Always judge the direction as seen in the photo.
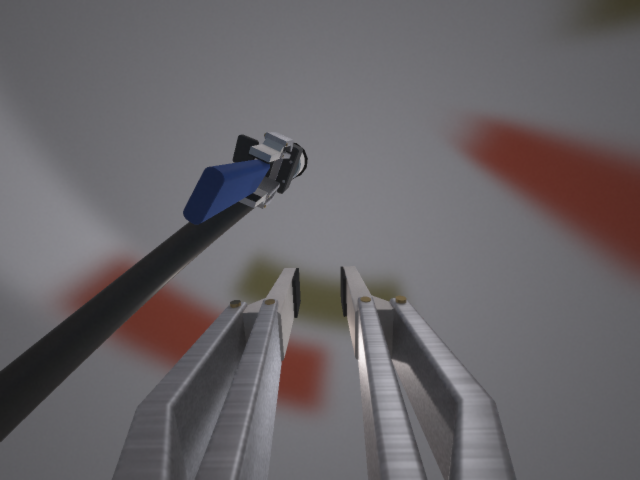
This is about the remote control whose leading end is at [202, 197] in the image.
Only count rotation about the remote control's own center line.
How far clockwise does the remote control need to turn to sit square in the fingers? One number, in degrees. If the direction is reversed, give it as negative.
-12.2

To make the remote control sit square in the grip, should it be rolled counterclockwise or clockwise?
counterclockwise
